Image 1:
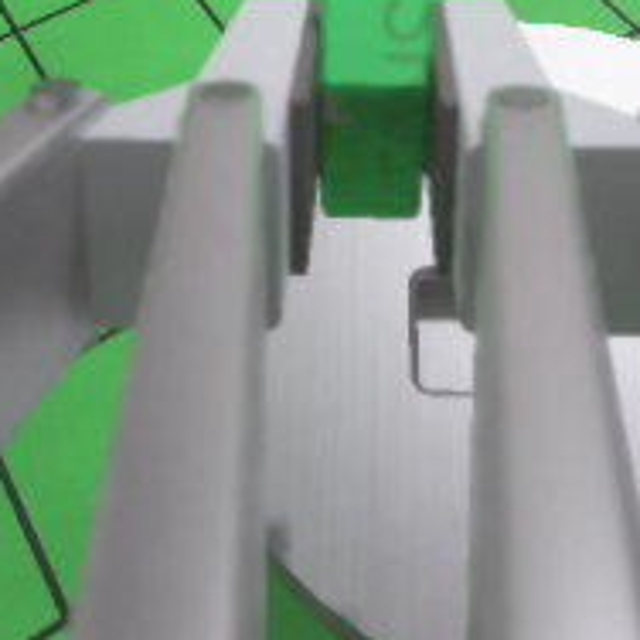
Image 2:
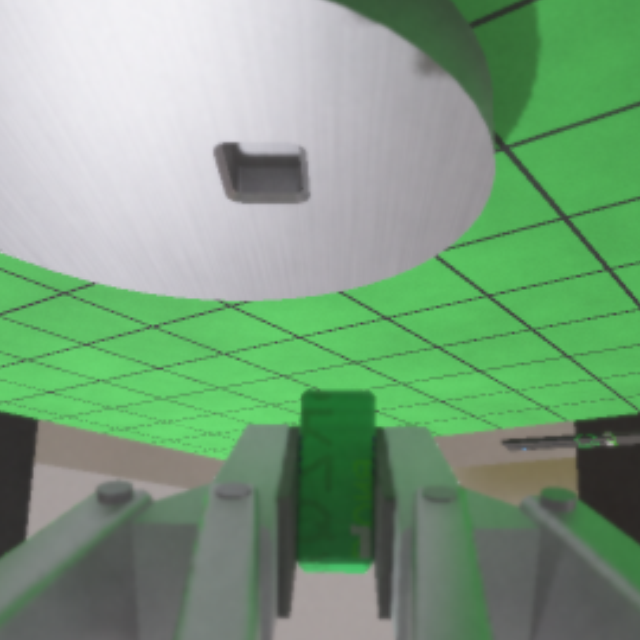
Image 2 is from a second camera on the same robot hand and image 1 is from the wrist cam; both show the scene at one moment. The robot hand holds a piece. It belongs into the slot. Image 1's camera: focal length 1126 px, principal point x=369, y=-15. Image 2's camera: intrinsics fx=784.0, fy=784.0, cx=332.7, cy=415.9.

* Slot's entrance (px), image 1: x=462, y=328
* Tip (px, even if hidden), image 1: x=371, y=161
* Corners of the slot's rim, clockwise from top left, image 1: x=416, y=273, x=502, y=274, x=511, y=387, x=419, y=386
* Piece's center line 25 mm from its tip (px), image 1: x=375, y=44
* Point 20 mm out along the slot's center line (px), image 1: x=471, y=264
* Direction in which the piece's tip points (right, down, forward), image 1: [-0.02, 0.64, 0.77]
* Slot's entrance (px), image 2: x=263, y=175
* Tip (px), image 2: x=338, y=403
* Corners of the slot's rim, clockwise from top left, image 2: x=219, y=146, x=298, y=147, x=303, y=200, x=233, y=199
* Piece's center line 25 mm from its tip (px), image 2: x=334, y=547
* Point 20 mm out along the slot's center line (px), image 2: x=260, y=275
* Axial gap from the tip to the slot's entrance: 43 mm
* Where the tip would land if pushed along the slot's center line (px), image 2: x=341, y=180
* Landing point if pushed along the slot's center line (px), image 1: x=369, y=317
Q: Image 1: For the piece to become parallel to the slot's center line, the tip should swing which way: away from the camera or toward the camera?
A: Toward
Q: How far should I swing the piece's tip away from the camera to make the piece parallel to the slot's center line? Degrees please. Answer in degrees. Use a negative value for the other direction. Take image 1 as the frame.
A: -3
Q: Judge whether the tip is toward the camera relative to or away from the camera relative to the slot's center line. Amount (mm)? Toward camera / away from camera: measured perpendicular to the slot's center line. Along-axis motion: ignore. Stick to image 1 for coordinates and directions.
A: 0 mm
